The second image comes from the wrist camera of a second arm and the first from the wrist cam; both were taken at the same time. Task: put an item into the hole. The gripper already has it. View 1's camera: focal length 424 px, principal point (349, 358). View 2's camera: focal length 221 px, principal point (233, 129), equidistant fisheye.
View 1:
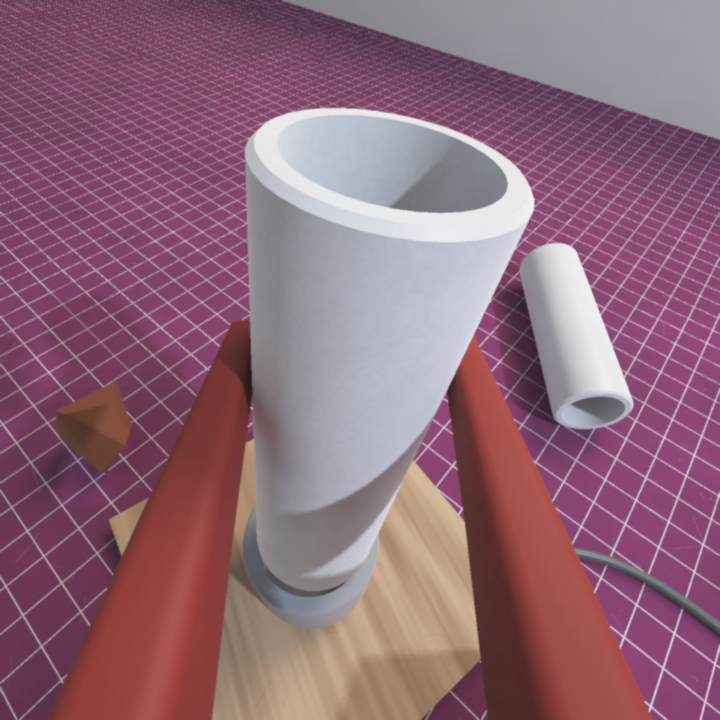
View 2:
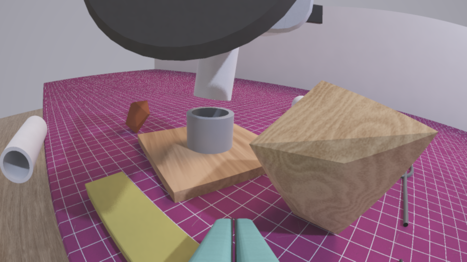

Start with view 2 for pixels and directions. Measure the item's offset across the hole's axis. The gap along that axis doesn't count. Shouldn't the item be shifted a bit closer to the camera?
No

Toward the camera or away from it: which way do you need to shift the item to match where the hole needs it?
Away

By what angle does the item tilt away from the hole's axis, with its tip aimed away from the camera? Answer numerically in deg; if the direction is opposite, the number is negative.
-5

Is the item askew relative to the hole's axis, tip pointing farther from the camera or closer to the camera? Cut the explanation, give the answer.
closer
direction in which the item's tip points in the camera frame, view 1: [-0.14, 0.69, 0.71]
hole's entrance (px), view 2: (210, 112)
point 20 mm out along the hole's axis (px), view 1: (309, 517)

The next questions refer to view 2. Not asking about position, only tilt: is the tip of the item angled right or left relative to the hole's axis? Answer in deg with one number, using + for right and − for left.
-6

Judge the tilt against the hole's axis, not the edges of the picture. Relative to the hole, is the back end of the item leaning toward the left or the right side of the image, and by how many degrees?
Toward the right side, 6 degrees
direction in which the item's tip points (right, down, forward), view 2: [-0.15, 0.96, 0.23]
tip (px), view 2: (212, 97)
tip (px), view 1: (315, 528)

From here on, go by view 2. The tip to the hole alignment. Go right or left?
left

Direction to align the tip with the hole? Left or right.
left
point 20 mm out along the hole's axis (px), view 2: (210, 90)
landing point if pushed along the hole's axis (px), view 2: (211, 112)

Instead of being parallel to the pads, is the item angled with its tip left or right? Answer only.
left
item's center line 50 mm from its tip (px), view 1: (334, 434)
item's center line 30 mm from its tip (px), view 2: (216, 64)
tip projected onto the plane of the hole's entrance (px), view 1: (316, 541)
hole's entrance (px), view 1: (311, 537)

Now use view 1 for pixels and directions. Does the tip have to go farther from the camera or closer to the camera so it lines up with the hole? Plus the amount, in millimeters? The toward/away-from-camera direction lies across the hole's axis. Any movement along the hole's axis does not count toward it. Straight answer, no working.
farther, 1.5 mm

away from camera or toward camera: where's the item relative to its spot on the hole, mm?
toward camera, 1.5 mm
